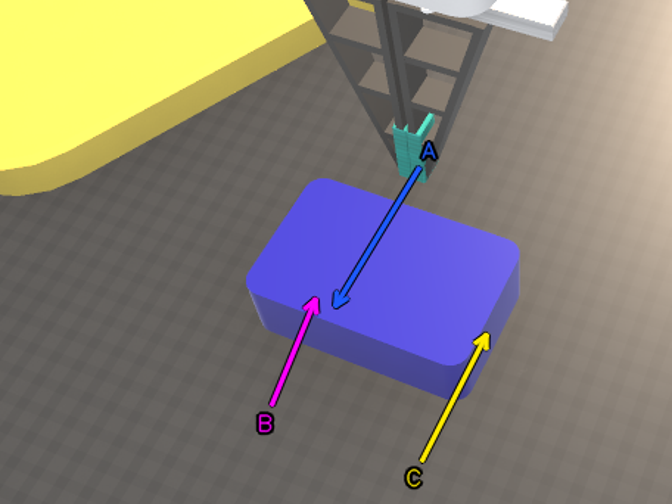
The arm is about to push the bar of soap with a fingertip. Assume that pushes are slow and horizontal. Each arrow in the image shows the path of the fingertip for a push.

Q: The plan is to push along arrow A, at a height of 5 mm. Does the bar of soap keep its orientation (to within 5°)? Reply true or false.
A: false
